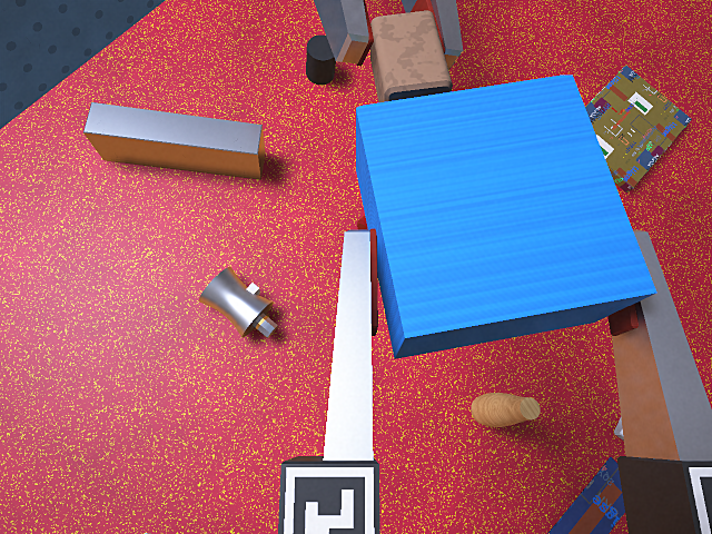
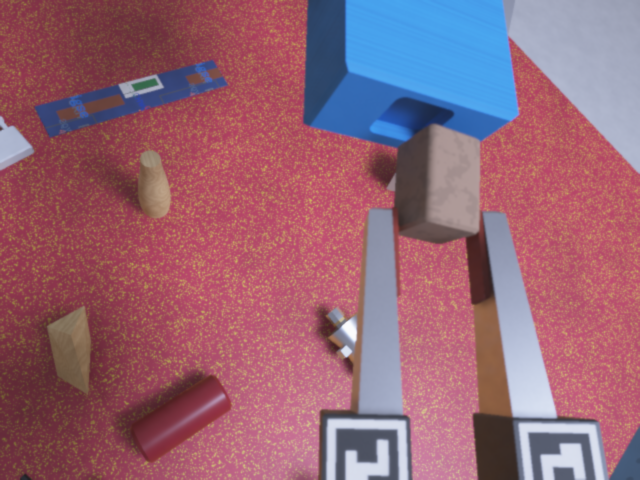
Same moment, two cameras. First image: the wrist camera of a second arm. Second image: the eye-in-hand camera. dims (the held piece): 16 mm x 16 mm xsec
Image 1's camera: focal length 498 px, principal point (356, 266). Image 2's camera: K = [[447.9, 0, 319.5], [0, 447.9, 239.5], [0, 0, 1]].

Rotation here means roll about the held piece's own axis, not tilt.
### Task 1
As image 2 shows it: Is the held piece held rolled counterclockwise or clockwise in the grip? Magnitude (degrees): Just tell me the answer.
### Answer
Clockwise, 21.8°
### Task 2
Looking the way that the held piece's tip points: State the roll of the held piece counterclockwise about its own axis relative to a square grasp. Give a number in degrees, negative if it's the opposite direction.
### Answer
-21.8
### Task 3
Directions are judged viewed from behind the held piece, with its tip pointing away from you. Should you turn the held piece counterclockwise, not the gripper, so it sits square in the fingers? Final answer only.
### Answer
Yes
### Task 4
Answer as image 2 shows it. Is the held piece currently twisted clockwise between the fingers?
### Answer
Yes
